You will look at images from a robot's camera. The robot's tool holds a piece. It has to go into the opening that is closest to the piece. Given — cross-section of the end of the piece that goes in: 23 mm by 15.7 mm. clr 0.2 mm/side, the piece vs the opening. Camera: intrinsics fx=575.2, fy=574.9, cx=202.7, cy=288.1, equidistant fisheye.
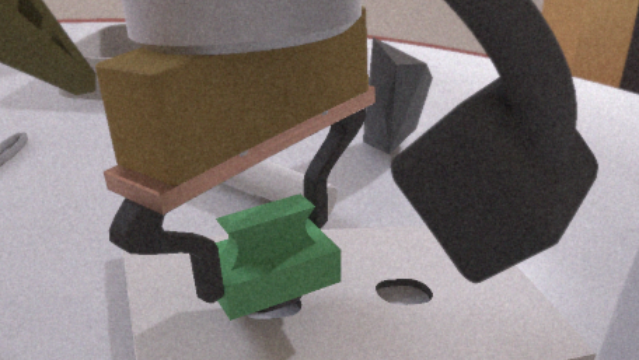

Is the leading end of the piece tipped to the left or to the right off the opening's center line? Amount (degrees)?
9.3° right
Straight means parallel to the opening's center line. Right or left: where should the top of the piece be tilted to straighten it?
right
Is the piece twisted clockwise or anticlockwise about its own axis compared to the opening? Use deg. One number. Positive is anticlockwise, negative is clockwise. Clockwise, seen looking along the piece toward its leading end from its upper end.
9.9
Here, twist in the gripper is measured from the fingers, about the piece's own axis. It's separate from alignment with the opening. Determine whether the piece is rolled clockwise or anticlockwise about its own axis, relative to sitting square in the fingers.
Clockwise
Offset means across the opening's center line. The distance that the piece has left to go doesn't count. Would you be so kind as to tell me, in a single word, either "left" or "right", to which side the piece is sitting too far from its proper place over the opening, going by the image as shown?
right
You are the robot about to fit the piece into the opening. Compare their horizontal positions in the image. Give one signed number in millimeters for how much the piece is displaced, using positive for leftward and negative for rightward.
-0.8 mm
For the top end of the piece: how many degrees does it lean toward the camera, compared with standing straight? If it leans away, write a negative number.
+2.6°
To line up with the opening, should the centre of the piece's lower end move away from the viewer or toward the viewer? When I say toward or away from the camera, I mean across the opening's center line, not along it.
Away
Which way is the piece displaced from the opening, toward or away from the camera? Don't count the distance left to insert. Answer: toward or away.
toward
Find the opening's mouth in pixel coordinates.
(268, 303)
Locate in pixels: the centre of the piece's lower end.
(272, 295)
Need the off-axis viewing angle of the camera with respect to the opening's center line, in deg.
52.8
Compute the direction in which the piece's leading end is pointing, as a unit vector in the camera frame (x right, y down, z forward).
[0.13, 0.79, 0.60]
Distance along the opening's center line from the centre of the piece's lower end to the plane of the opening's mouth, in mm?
5.1 mm
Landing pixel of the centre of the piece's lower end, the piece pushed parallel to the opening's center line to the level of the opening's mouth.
(270, 307)
